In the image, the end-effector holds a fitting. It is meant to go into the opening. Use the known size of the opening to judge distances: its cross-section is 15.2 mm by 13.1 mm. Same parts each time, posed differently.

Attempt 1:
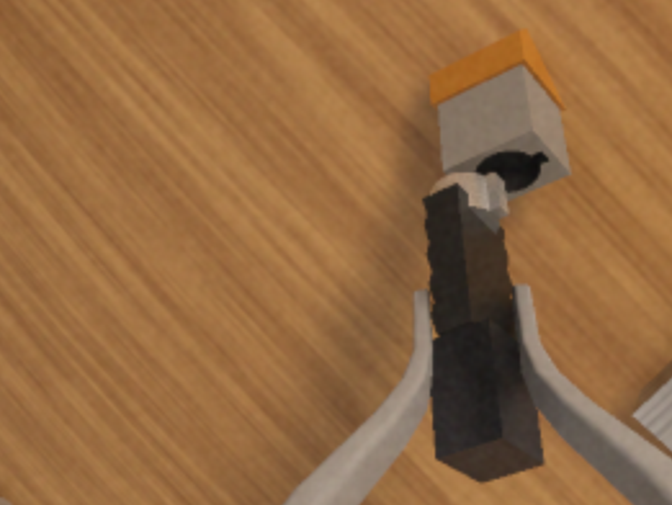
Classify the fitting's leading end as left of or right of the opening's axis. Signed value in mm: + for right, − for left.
-9.3
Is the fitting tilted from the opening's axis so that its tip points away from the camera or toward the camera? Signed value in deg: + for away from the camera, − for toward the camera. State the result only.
0.1
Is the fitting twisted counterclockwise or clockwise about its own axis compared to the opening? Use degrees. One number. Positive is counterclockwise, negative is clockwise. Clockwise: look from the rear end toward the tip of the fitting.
-0.9
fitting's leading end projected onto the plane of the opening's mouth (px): [461, 178]
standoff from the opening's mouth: 3.4 mm

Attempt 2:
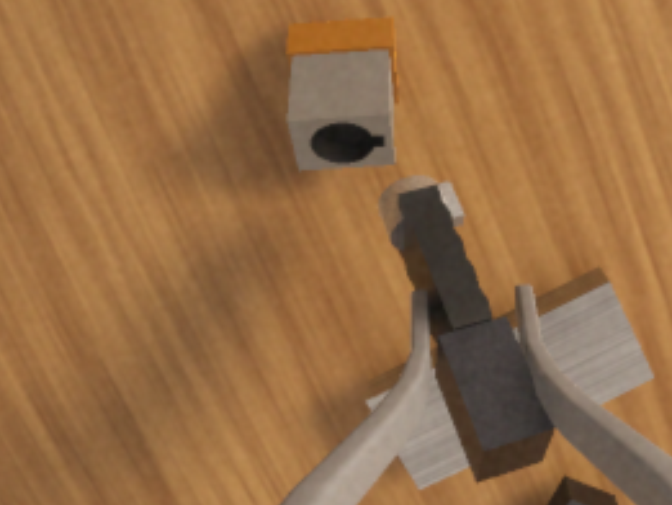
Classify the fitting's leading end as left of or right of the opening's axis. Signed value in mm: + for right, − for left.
12.9
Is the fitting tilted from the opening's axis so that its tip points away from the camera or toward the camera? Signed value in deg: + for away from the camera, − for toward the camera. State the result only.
1.4
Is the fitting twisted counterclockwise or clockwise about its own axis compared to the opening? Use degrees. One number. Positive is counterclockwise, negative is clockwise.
-4.5
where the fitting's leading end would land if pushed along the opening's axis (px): [406, 143]
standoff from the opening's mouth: 13.3 mm

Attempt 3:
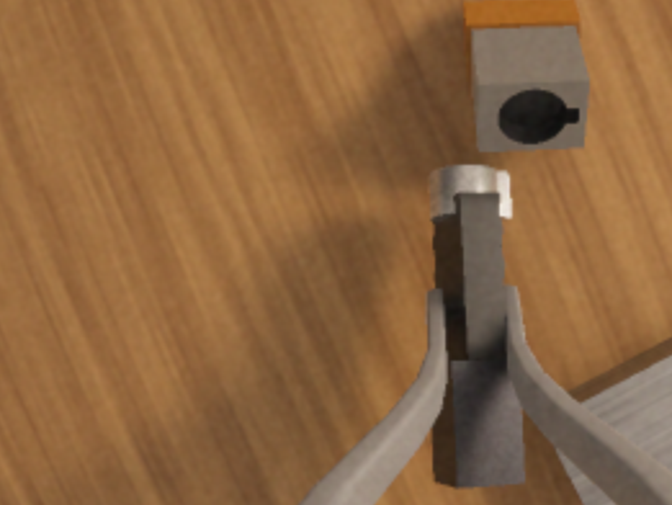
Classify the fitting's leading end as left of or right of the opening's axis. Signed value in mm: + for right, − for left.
-14.1
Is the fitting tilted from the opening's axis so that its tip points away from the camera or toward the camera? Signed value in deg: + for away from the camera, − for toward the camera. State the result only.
-34.5
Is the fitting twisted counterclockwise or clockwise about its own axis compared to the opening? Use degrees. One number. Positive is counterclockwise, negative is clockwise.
-17.0
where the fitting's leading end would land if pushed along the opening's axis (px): [461, 152]
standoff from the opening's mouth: 5.7 mm

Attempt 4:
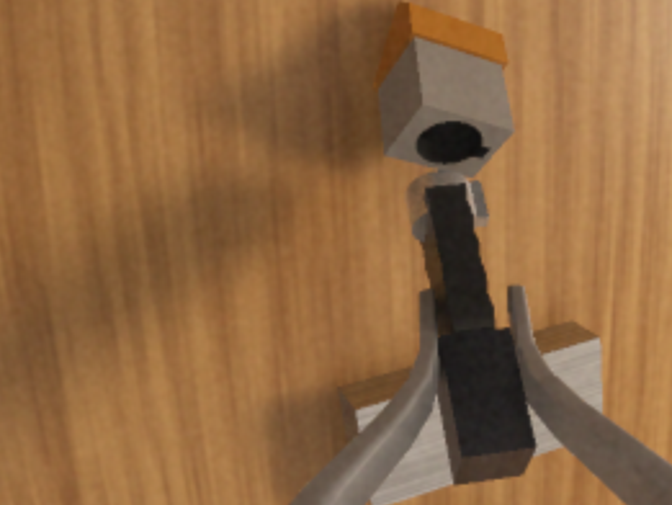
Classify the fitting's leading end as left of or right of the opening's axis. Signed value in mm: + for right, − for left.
-3.5
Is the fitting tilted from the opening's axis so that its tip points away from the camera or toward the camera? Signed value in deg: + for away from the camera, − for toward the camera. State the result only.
-2.5
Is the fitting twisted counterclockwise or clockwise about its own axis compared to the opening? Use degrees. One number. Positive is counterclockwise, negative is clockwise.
25.1
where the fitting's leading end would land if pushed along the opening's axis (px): [433, 161]
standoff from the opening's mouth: 6.8 mm

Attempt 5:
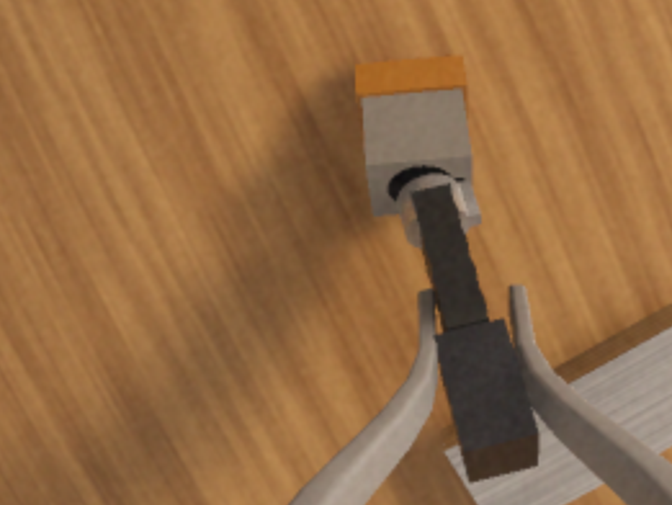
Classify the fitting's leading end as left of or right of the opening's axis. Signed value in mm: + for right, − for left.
1.3
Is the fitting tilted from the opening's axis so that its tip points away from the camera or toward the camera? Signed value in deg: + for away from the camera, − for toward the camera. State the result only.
-0.5
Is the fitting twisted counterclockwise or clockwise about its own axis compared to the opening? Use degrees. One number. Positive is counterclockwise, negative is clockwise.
3.3
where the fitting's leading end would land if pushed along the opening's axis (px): [427, 189]
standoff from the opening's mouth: 1.2 mm

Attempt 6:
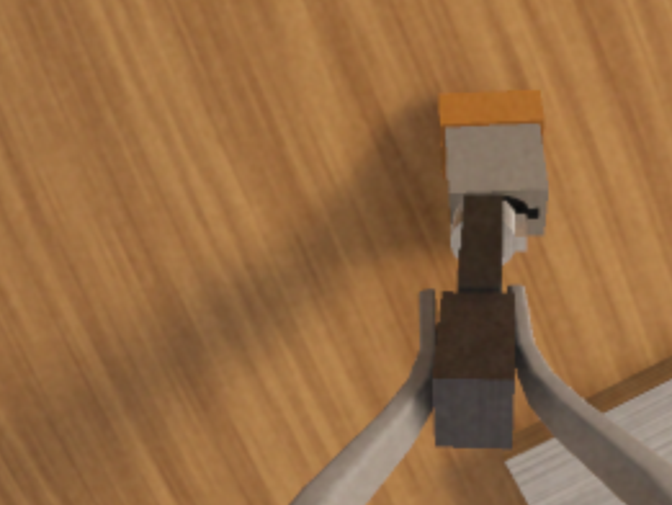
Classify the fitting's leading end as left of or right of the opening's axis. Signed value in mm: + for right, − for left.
-3.0
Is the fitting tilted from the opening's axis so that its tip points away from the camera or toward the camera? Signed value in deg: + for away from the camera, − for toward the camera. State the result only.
21.6
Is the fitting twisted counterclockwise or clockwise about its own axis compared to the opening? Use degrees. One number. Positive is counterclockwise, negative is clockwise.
0.0
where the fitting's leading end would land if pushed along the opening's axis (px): [483, 204]
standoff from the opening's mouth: 3.9 mm

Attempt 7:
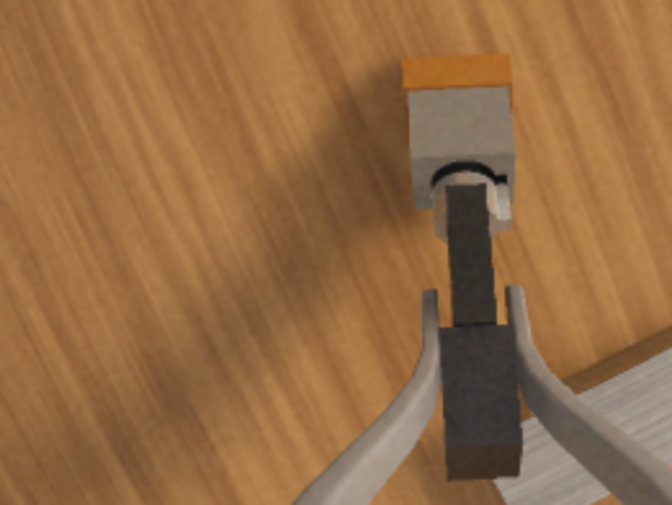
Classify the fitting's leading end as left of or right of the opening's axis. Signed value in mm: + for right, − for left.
0.0
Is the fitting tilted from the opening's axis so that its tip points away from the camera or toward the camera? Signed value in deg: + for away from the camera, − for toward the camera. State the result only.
0.0
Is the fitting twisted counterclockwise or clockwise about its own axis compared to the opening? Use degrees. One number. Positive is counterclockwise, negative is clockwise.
0.0
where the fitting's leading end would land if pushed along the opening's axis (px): [463, 182]
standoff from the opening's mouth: 2.4 mm
